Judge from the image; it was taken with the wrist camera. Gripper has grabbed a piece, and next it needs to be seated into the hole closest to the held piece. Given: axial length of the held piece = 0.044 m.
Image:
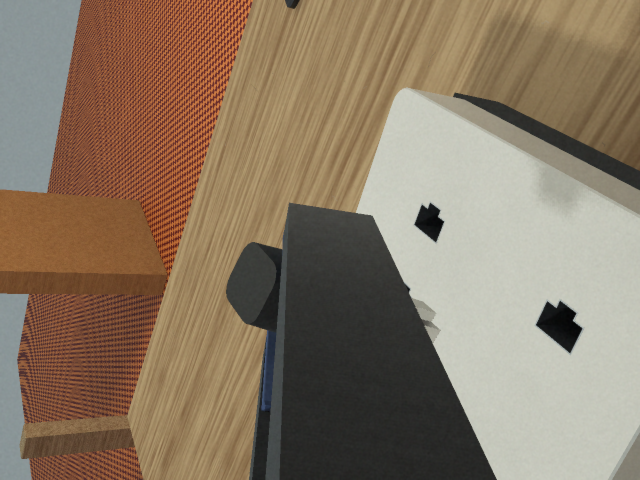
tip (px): [417, 329]
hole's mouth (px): [558, 326]
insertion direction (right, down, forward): [0.85, 0.05, 0.52]
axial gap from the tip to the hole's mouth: 44.5 mm
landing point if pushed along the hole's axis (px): [557, 325]
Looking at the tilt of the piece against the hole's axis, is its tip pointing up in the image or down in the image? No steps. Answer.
down
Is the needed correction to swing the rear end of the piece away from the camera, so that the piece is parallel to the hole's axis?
yes
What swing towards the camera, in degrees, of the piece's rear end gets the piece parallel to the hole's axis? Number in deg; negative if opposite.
-7
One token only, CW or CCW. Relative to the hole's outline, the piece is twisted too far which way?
CCW
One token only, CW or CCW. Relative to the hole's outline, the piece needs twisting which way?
CW
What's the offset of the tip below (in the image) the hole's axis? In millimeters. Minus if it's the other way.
-0.2
